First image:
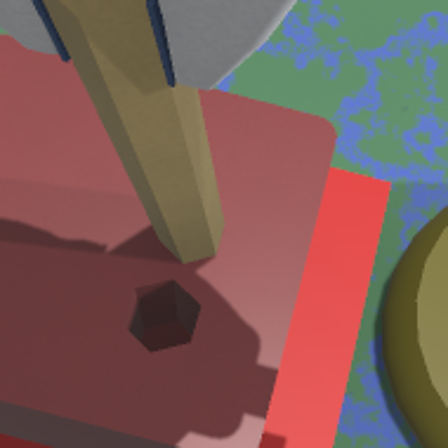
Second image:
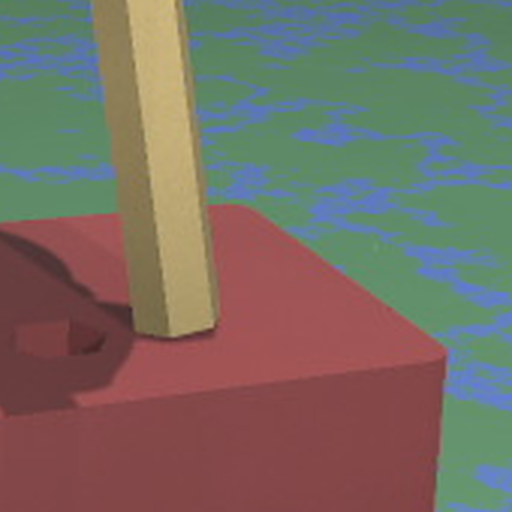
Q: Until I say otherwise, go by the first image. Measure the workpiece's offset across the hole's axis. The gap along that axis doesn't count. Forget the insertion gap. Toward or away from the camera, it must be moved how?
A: Toward the camera
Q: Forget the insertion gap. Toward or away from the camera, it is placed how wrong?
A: Too far away from the camera
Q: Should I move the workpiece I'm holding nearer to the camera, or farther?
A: I should move it nearer.
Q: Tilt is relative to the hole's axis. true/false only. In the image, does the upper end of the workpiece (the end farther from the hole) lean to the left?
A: true
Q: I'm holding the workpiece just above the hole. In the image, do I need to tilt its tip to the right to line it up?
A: No
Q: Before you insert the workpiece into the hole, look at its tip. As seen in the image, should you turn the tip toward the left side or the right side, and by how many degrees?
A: The left side, 6 degrees
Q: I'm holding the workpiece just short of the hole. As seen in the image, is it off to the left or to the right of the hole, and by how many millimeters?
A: To the right, 7 mm
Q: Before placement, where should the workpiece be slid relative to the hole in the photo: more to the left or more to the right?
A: It should be slid more to the left.
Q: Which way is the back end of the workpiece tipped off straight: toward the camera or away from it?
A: The back end is tipped toward the camera.
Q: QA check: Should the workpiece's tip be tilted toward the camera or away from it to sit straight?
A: The tip should be tilted 6° toward the camera.
